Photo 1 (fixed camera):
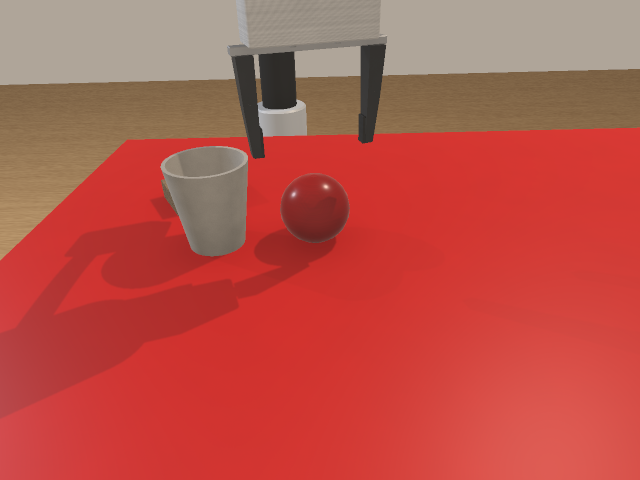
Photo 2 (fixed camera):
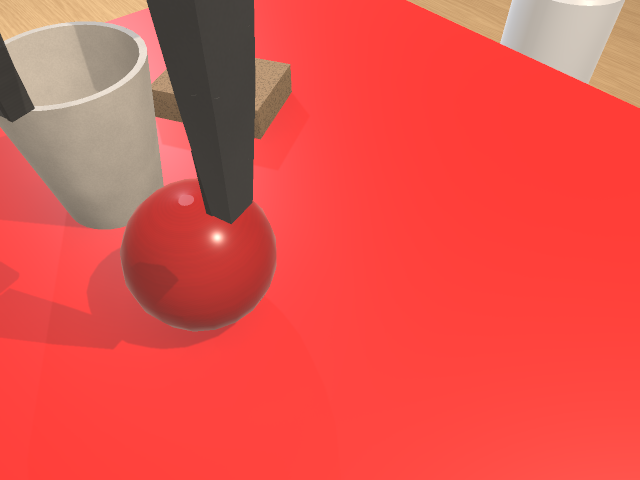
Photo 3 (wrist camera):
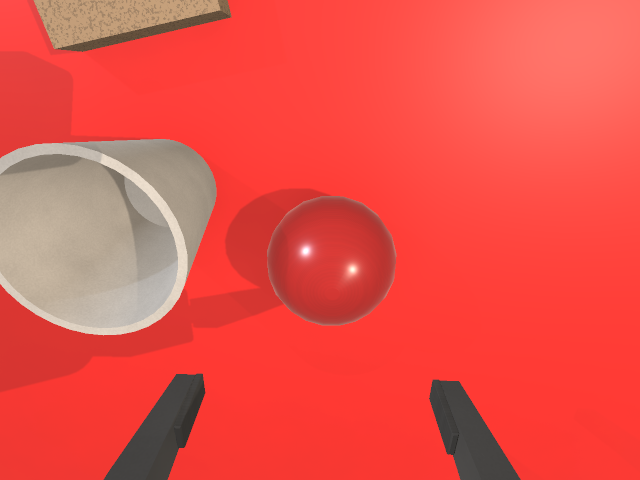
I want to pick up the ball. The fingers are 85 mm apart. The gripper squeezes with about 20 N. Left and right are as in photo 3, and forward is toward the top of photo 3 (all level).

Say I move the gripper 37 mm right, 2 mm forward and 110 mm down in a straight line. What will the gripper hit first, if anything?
The ball
